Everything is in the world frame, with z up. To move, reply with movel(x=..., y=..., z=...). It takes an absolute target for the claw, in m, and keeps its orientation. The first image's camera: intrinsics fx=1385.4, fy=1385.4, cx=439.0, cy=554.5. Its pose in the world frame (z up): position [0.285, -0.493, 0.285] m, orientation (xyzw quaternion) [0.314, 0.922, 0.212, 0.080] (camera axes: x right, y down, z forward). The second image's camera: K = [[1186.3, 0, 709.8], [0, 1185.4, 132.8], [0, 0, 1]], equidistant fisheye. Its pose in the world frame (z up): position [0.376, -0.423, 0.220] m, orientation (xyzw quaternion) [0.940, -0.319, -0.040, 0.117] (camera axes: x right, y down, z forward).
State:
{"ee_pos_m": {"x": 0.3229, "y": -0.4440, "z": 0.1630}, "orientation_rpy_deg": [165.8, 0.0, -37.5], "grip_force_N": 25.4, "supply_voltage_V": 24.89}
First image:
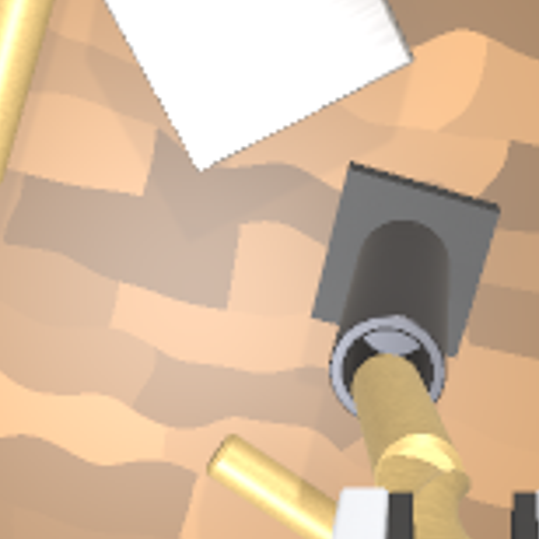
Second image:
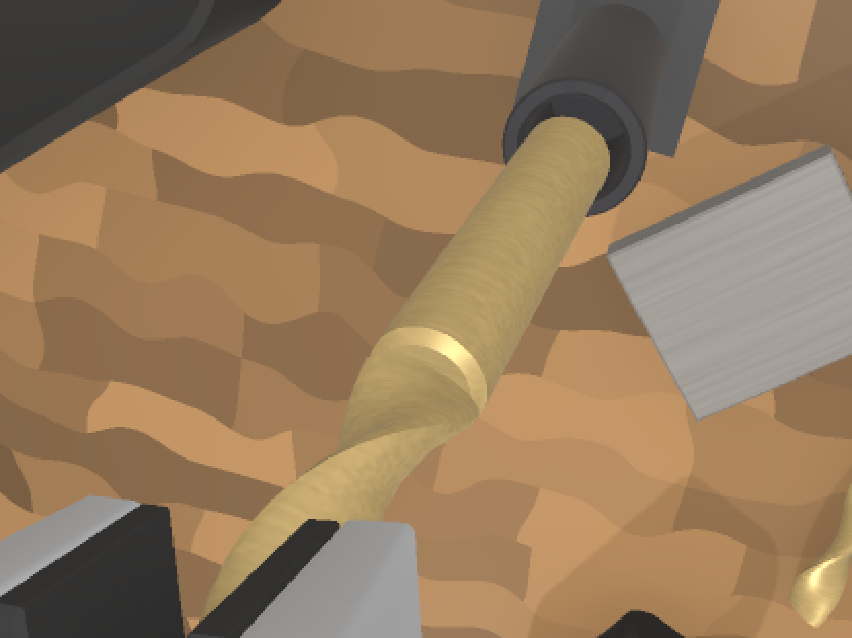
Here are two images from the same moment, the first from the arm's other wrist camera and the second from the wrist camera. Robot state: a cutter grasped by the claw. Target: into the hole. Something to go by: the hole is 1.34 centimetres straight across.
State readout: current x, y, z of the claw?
{"x": 0.3229, "y": -0.4440, "z": 0.1630}
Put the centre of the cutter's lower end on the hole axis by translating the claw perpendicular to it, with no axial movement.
movel(x=0.3225, y=-0.4446, z=0.1630)
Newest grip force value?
25.4 N
